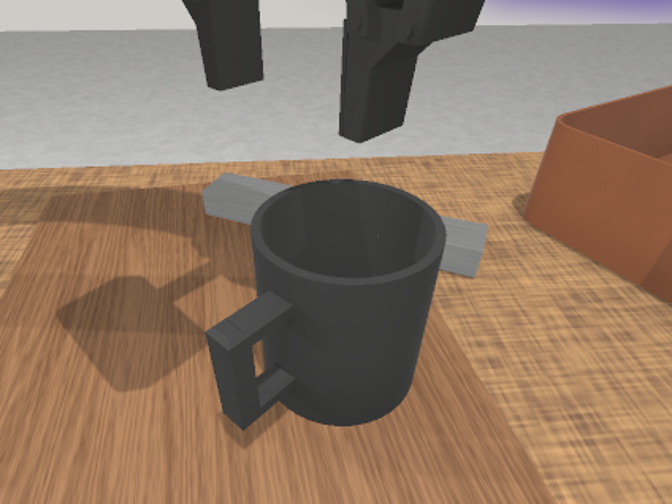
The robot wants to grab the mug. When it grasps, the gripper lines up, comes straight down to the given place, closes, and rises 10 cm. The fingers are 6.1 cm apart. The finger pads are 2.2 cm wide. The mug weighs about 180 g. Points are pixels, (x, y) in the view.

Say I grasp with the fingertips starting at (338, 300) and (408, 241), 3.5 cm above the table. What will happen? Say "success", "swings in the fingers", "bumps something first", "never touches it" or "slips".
success
